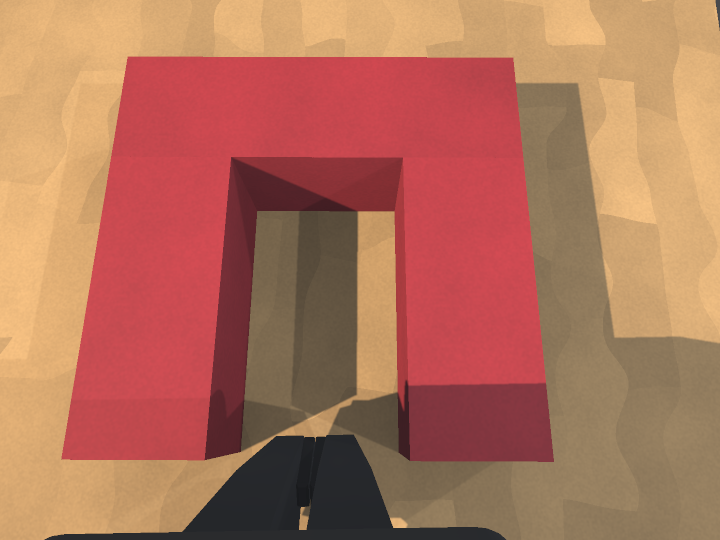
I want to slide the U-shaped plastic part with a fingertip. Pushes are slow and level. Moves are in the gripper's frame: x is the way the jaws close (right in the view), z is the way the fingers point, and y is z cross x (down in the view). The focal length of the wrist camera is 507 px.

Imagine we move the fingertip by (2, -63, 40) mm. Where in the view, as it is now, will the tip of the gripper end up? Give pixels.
(325, 145)

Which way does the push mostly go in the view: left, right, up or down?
up

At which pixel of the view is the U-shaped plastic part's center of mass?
(320, 234)

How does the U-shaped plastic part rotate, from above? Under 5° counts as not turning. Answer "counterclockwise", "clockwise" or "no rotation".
no rotation

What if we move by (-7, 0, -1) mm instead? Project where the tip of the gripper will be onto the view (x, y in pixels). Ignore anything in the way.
(284, 448)

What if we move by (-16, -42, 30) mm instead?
(254, 231)
